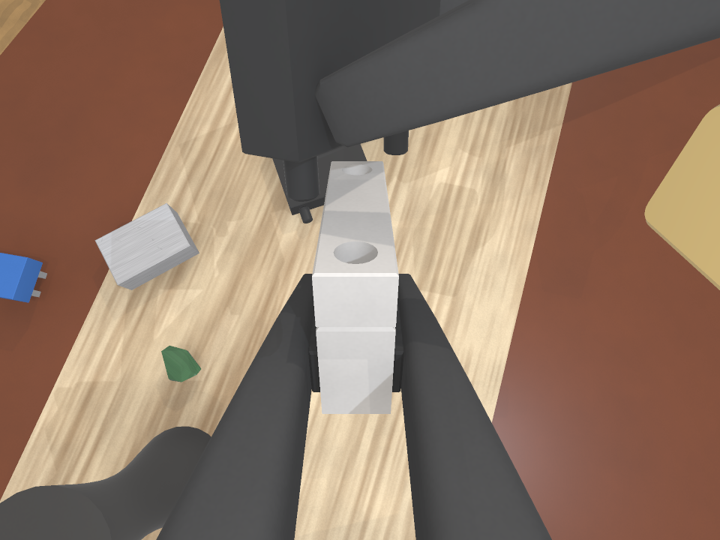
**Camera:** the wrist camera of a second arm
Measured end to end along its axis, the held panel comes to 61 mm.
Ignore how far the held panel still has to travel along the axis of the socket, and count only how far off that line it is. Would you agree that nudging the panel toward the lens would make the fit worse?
No
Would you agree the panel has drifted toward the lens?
No
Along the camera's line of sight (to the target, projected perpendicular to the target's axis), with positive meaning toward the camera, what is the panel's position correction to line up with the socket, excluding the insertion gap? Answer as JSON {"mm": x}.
{"mm": 15.8}
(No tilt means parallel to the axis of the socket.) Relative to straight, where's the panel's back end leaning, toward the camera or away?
It's leaning away from the camera.
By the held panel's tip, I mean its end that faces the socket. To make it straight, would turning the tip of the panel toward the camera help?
No
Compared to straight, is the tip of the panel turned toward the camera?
Yes
